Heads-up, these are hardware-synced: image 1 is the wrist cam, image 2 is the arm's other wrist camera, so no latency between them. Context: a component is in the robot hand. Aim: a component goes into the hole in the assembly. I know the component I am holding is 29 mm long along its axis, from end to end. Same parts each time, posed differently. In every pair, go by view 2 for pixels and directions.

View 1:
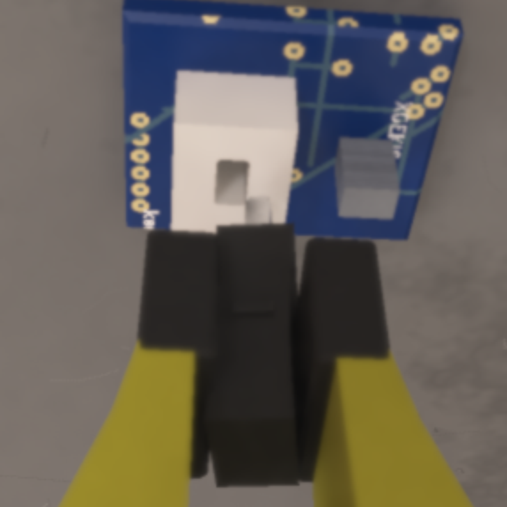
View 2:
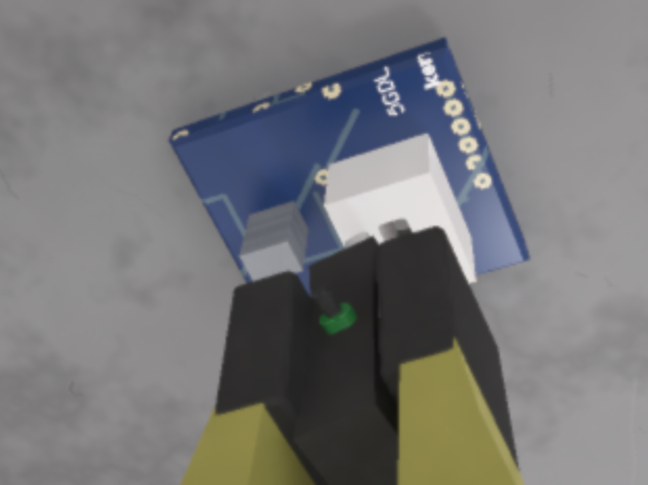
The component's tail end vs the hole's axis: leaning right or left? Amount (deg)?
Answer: Right, 1°
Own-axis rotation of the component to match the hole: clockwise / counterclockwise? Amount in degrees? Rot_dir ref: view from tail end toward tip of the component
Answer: Clockwise, 8°
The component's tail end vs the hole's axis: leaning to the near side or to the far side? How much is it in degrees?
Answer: Near side, 1°
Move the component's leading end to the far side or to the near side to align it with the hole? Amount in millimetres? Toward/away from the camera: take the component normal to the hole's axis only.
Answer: Far side, 0.8 mm
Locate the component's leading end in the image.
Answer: (368, 246)

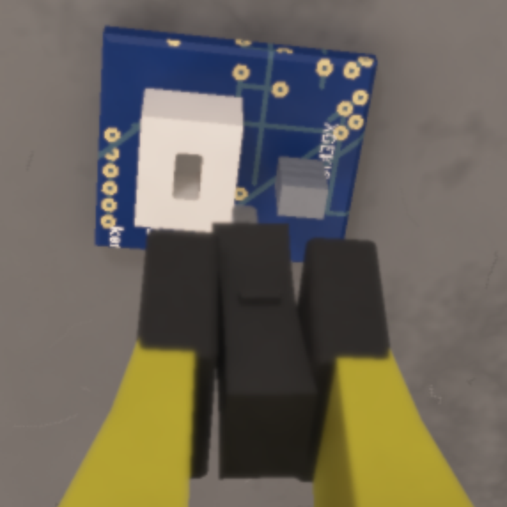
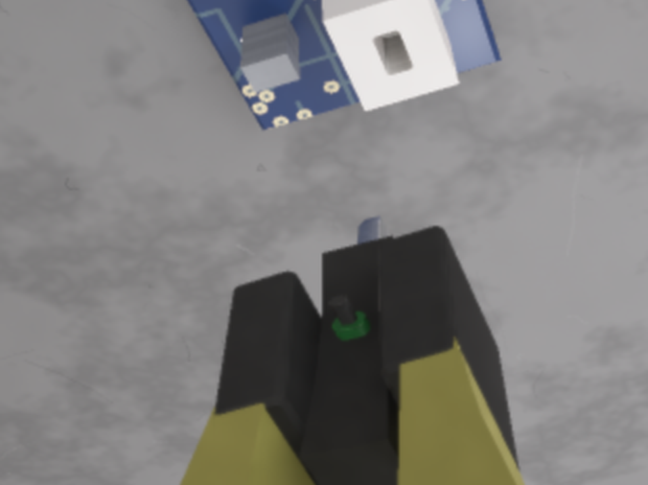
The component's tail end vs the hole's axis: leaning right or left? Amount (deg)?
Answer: Left, 6°
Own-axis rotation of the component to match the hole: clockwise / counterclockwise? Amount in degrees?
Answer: Clockwise, 2°
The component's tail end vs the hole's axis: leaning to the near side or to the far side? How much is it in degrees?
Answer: Near side, 7°
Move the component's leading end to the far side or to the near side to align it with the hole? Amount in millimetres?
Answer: Near side, 7.3 mm
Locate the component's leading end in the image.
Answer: (379, 230)

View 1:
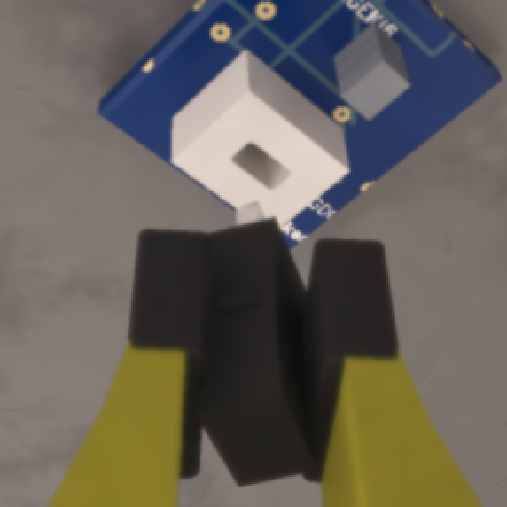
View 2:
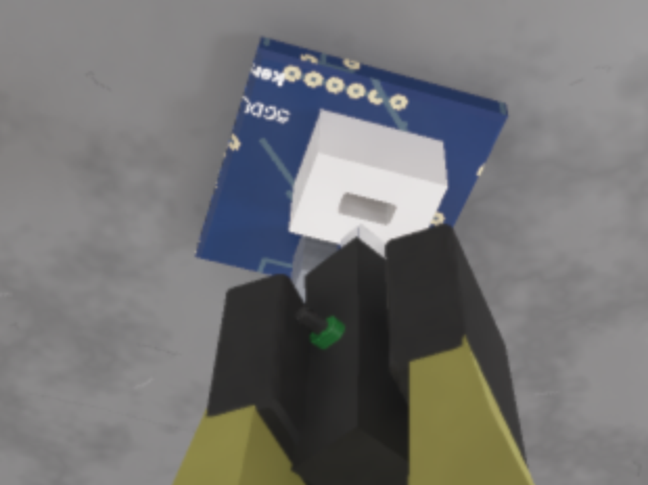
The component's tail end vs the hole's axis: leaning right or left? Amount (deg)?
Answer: Right, 1°
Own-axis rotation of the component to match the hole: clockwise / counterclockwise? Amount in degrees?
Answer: Counterclockwise, 28°
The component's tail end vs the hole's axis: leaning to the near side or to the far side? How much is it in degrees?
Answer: Near side, 2°
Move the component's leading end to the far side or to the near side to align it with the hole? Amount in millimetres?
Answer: Far side, 1.8 mm
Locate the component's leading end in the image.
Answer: (367, 237)
